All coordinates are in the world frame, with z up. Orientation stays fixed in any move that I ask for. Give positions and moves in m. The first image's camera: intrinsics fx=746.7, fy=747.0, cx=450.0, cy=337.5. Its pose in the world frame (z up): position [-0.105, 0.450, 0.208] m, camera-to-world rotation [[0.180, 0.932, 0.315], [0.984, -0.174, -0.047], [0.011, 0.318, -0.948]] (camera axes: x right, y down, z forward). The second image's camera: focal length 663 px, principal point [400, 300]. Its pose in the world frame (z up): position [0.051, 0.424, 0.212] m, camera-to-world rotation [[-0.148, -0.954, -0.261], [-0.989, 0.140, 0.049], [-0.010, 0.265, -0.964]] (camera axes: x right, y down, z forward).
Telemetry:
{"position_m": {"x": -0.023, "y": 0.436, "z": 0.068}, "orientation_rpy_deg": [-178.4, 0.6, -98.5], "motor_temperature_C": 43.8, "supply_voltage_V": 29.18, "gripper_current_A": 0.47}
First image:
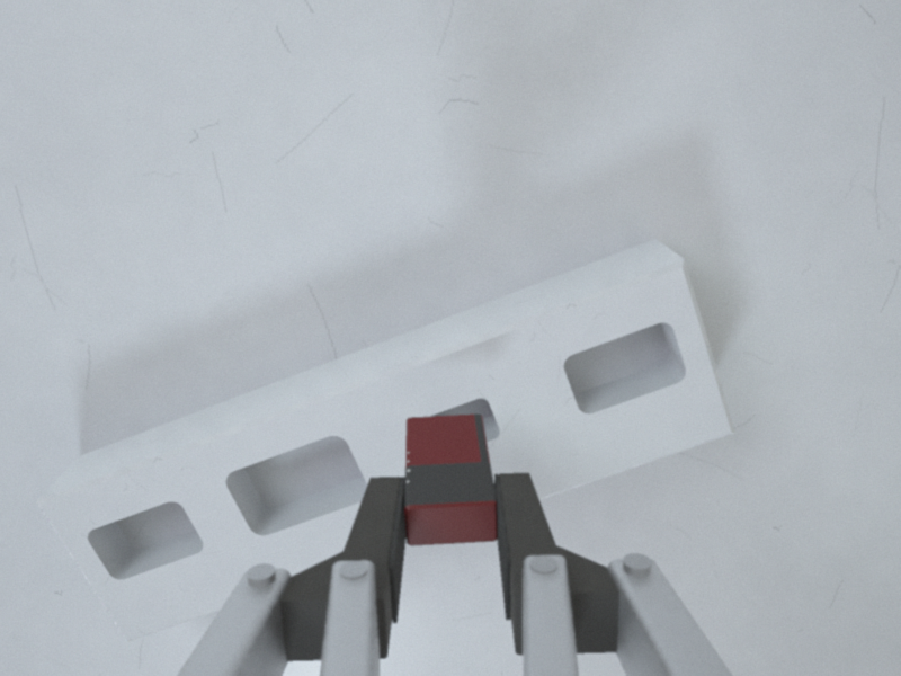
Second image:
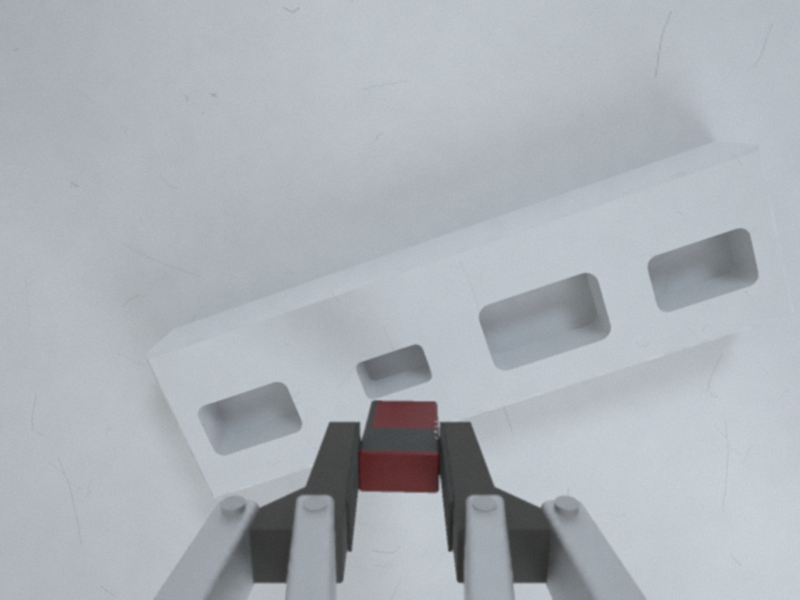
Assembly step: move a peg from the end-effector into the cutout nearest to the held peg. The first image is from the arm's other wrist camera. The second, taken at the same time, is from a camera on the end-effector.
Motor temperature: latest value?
43.8 C
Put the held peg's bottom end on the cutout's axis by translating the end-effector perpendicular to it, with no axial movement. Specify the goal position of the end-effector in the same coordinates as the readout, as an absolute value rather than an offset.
{"x": -0.016, "y": 0.438, "z": 0.068}
